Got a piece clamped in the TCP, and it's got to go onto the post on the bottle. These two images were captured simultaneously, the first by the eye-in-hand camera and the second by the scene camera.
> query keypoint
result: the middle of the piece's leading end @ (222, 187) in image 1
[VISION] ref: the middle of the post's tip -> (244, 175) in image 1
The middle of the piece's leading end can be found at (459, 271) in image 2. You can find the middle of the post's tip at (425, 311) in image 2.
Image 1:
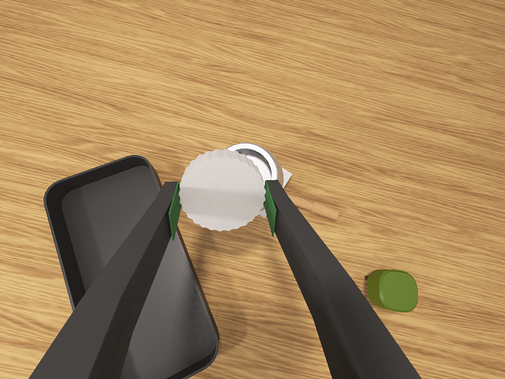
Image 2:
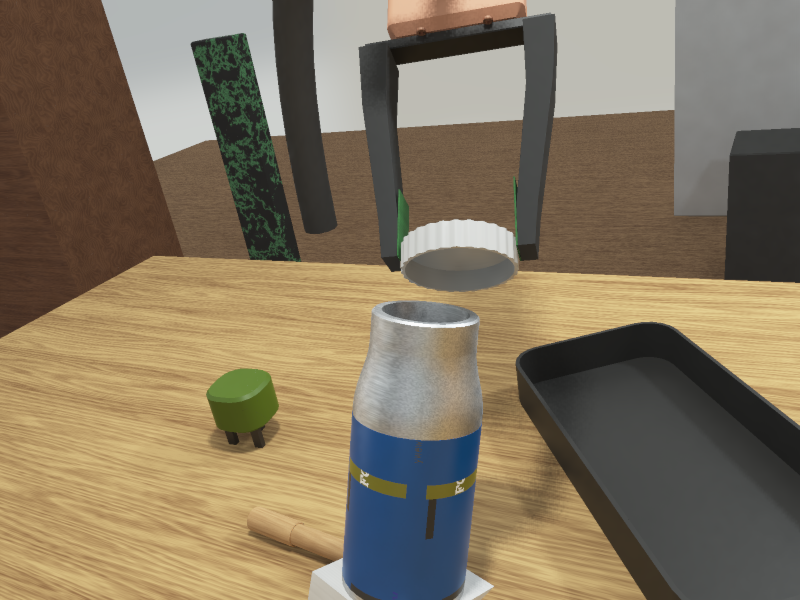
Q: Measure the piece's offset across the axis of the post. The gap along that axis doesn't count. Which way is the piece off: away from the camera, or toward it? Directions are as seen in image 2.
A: away
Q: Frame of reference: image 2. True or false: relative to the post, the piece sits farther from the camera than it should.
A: True
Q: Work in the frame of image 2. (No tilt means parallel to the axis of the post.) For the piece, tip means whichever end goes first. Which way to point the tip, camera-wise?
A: Away from the camera.
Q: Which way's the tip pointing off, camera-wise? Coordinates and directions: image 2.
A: Toward the camera.
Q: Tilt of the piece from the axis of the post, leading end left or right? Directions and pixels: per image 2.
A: Right
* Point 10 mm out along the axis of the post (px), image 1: (242, 174)
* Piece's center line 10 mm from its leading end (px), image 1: (223, 195)
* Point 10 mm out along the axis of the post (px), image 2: (427, 289)
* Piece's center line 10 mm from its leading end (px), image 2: (459, 250)
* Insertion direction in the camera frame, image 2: [-0.08, 0.97, 0.22]
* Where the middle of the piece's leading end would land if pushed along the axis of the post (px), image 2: (455, 311)
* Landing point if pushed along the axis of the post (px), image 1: (227, 187)
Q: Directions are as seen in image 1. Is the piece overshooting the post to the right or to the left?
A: left
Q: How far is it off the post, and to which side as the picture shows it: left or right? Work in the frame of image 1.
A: 12.0 mm to the left
